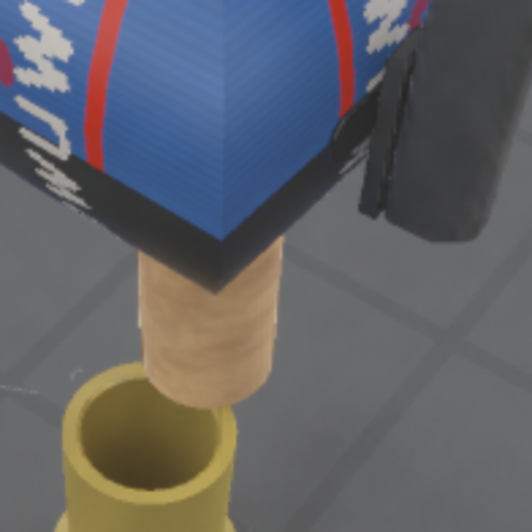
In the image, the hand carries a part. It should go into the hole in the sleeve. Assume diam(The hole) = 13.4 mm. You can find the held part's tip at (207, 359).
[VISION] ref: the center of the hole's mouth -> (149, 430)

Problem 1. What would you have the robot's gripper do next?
Swing the part's tail end 2° right, pivoting on its tip. Shift the part 5.2 mm left and 8.9 mm toward the camera. Then guide it straight in.
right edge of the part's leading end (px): (269, 361)
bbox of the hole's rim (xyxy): [80, 375, 219, 488]
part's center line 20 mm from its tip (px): (210, 213)
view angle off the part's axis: 39°
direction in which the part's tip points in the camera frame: [0.02, 0.57, 0.82]
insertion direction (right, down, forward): [-0.02, 0.56, 0.83]
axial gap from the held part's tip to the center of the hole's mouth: 0.4 mm
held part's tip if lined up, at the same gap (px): (149, 427)
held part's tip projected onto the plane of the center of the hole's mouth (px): (207, 361)
